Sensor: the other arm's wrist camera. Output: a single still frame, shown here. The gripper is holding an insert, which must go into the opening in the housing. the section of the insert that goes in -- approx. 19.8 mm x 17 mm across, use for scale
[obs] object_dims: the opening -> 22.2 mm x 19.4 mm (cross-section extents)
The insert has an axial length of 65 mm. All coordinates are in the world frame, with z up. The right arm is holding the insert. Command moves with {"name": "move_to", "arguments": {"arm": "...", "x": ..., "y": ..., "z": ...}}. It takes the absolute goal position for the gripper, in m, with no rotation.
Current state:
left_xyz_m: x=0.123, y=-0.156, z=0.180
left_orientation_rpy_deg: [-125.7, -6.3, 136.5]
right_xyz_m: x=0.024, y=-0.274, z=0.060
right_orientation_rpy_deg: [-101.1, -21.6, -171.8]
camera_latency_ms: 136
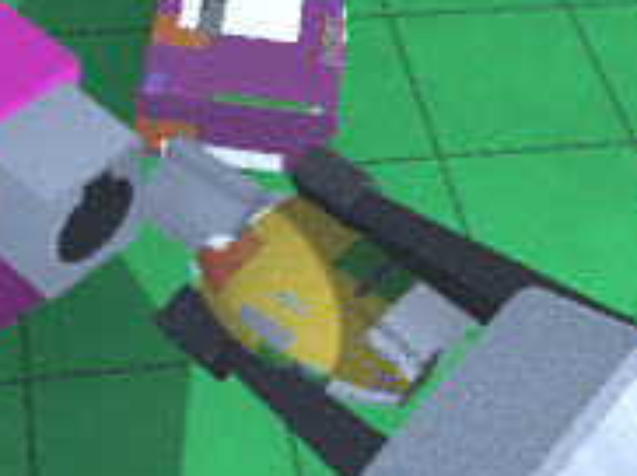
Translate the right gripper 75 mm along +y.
{"name": "move_to", "arguments": {"arm": "right", "x": 0.024, "y": -0.199, "z": 0.060}}
